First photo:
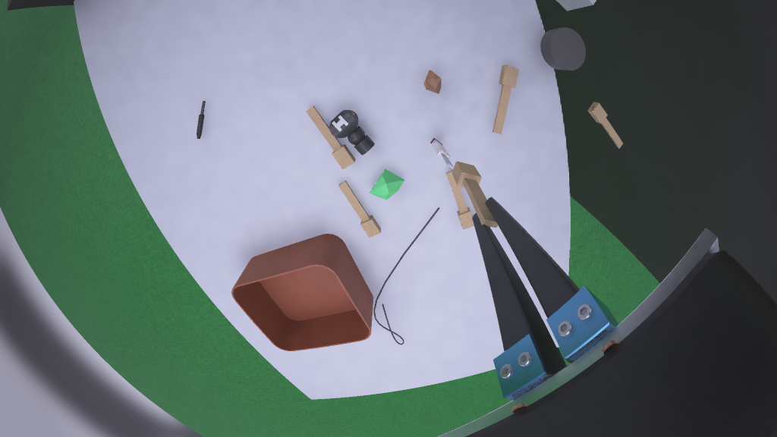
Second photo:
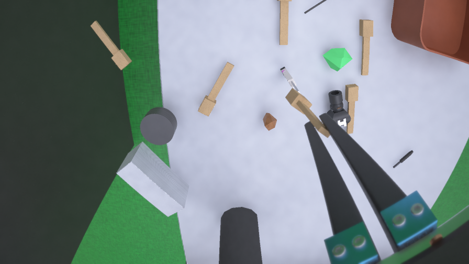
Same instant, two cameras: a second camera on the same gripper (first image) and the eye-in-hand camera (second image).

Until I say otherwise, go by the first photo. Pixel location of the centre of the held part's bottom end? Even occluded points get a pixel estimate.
(463,169)
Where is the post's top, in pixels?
(450,166)
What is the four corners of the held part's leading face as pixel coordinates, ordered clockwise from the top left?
(456,160), (474,165), (470,178), (451,173)
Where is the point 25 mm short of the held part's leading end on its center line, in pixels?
(470,183)
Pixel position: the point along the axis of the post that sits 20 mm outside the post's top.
(455,174)
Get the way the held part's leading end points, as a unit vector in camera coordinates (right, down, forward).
[0.01, -0.56, 0.83]
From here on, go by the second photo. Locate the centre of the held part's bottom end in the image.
(295,97)
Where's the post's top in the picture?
(299,93)
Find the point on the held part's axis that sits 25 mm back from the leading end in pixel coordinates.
(302,106)
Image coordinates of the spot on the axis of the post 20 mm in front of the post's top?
(304,101)
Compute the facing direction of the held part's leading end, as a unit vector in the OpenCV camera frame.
[-0.04, -0.43, 0.90]
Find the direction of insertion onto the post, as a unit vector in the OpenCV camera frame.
[0.00, -0.49, 0.87]
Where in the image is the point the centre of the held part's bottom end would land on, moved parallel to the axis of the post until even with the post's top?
(292,92)
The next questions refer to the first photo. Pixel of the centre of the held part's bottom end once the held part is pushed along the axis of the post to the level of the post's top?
(459,164)
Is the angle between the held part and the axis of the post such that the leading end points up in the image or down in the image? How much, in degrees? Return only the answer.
4.6° up
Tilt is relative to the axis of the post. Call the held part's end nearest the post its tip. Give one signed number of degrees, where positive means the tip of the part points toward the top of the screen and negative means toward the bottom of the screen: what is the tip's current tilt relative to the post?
4.6
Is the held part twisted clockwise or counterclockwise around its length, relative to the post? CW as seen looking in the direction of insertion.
Counterclockwise
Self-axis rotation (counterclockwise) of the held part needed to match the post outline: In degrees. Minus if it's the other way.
-22.9
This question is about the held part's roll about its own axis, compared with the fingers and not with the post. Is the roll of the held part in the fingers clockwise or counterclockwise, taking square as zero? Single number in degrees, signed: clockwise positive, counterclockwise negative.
-23.0
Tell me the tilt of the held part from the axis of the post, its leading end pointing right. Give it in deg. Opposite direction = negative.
0.5
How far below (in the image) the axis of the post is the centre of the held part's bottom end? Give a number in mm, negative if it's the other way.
-1.8
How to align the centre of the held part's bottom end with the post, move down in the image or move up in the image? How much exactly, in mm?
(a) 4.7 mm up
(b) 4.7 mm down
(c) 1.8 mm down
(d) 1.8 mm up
c
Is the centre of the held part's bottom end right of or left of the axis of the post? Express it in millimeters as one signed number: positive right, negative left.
7.7
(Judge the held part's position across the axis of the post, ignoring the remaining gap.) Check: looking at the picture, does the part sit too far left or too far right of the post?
Too far right
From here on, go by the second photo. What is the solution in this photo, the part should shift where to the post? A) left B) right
B
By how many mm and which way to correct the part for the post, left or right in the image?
7.8 mm right
